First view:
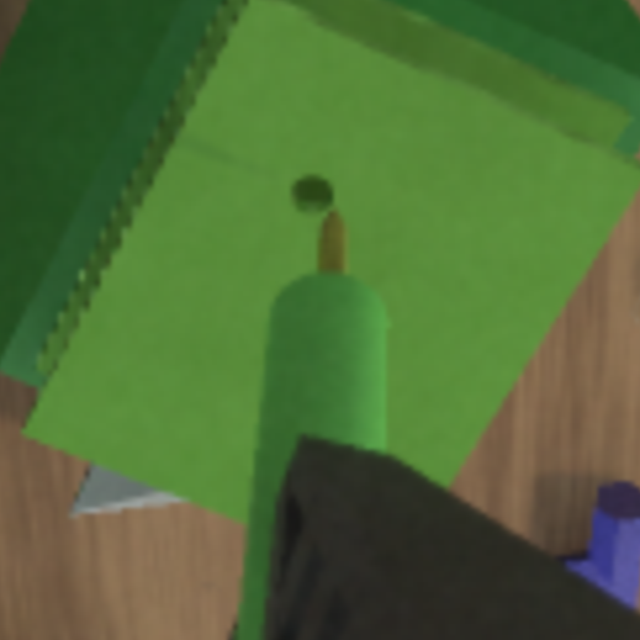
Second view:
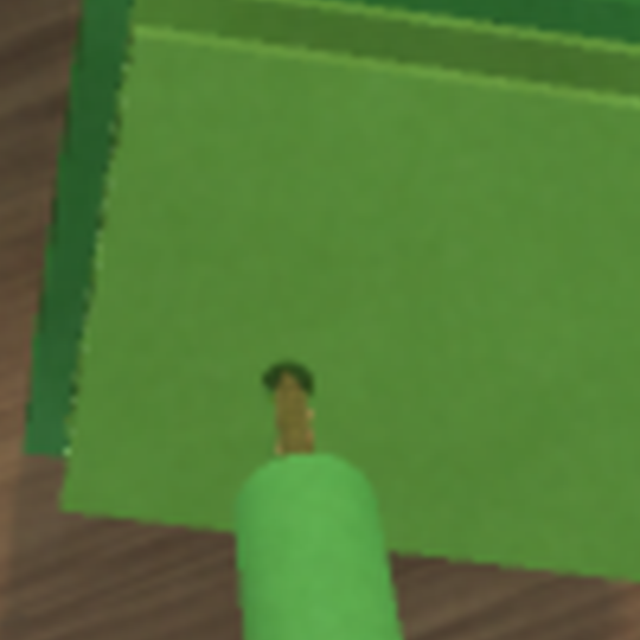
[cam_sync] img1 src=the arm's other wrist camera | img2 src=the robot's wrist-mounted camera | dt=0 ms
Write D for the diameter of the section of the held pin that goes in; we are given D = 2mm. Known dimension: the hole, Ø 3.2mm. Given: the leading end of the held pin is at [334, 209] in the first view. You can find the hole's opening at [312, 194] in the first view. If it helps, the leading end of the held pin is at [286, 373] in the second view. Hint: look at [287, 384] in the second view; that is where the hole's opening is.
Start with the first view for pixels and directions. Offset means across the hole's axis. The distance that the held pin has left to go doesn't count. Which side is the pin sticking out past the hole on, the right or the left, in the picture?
right
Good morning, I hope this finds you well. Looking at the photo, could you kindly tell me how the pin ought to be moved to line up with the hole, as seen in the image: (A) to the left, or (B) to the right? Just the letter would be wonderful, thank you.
A
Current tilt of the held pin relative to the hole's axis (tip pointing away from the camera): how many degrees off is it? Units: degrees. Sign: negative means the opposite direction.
-1
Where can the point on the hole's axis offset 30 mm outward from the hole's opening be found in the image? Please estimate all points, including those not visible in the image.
[314, 440]
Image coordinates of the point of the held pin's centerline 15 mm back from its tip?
[327, 325]
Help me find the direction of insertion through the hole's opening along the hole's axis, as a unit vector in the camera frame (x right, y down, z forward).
[0.03, -0.40, 0.91]
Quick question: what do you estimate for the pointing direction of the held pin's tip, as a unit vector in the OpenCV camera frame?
[0.07, -0.42, 0.90]
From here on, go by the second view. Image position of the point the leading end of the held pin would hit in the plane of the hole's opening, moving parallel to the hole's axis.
[285, 361]
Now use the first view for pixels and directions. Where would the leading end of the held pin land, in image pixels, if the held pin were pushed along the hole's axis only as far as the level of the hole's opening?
[333, 199]
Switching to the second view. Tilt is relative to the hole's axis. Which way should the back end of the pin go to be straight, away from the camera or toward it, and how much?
Toward the camera, 2 degrees.
